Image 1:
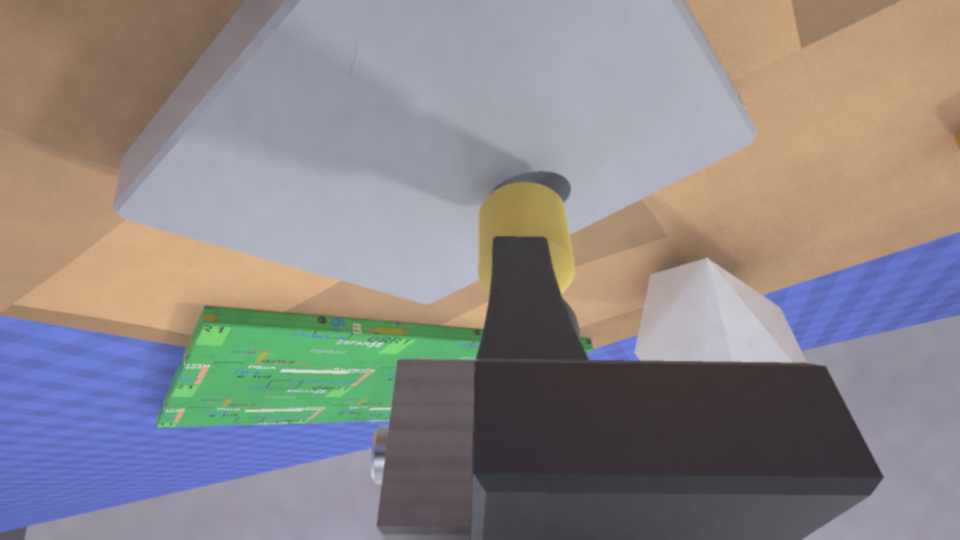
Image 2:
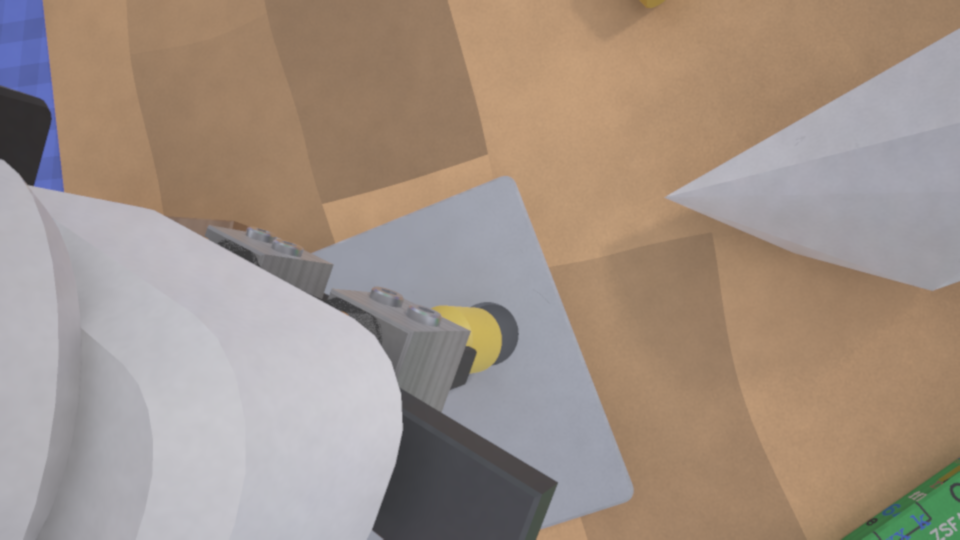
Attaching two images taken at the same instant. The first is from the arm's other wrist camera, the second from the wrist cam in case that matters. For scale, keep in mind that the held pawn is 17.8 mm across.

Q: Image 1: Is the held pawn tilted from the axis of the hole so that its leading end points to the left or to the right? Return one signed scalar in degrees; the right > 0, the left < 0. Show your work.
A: Leading end at x=521, y=215
10 mm back along its center line: x=524, y=249
If it were straight, that would be at x=530, y=258
The difference has a component of 4.2 px to the left
At about 5.16 px/mm, that's 4.2 / 5.16 = 0.8 mm
Its rear end leans asin(0.8 / 10) = 5° that way, so its leading end points to the right
Answer: 5
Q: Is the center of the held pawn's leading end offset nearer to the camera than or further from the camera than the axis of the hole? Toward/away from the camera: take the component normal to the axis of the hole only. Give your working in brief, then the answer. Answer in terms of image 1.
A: Leading end at x=521, y=215, hole at x=528, y=197
Gap along the axis ≈ 5.4 mm
Pushed straight in, it lands at x=517, y=193
Its miss has a component of 6.6 px nearer to the camera
Scale that way ≈ 2.57 px/mm
Offset = 6.6 / 2.57 = 2.6 mm
Answer: Nearer
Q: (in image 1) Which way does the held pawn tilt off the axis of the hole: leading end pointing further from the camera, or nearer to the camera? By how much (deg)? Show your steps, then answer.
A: If it were straight, the held pawn would be seen about 59° from end-on
It's seen about 41° from end-on
Its rear end leans 59 - 41 = 18° nearer to the camera, so its leading end points further from the camera
Answer: 18° further
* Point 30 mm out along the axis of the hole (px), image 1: x=558, y=329
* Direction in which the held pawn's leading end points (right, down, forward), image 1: [0.00, -0.73, 0.68]
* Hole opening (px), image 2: x=486, y=333
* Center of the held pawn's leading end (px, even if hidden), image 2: x=473, y=339
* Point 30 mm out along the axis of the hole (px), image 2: x=466, y=330
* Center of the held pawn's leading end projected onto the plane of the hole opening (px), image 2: x=477, y=340
